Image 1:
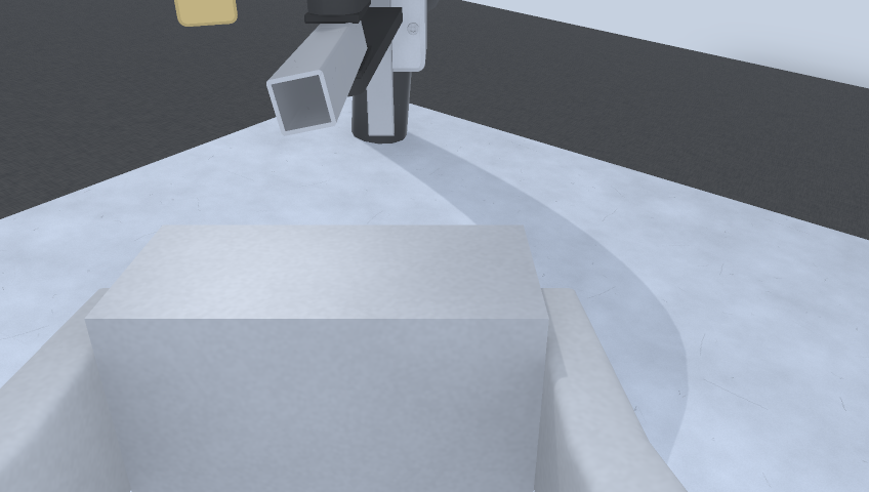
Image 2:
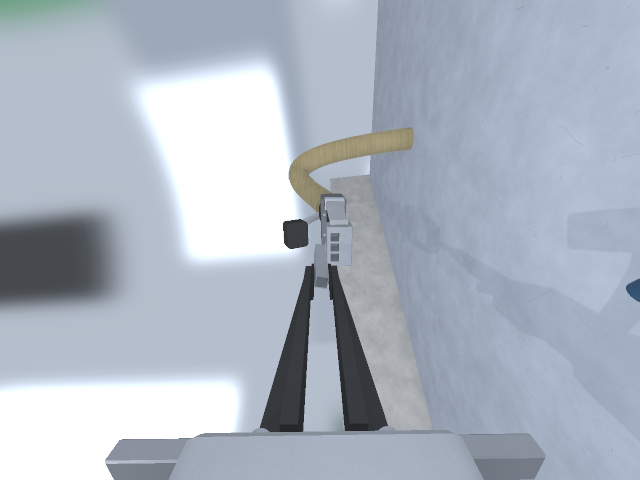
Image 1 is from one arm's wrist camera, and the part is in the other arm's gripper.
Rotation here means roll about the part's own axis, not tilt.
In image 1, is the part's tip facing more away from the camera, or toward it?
toward

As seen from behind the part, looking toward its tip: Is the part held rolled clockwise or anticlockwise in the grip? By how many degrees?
clockwise, 11.2°

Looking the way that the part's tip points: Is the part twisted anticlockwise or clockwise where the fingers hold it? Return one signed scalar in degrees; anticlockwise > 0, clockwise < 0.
-11.2
